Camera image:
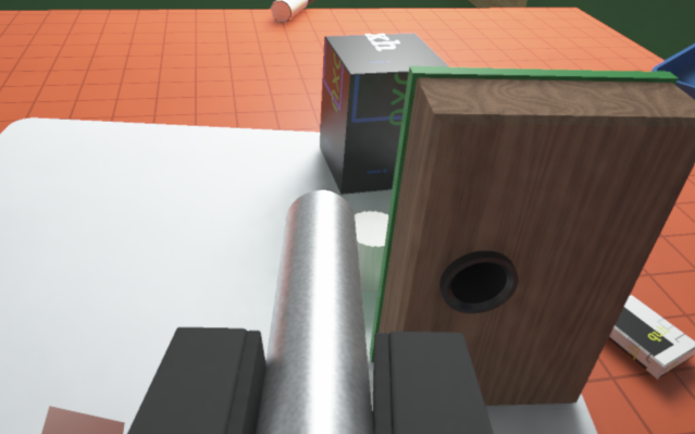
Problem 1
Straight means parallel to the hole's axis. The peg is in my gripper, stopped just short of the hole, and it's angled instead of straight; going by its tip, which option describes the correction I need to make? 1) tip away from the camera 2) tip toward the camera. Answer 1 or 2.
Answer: 2
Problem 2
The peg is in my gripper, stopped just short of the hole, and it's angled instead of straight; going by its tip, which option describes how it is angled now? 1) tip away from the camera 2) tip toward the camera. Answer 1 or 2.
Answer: 1
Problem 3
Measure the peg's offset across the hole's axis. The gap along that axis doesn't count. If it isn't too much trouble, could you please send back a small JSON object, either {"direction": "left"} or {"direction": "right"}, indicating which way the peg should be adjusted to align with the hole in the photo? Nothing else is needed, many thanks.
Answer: {"direction": "right"}
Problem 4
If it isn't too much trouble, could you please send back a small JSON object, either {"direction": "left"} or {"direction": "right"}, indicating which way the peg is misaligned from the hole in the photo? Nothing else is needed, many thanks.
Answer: {"direction": "left"}
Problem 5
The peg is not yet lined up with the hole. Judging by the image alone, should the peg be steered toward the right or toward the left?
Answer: Toward the right
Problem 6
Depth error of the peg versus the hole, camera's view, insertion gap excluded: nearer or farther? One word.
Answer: nearer
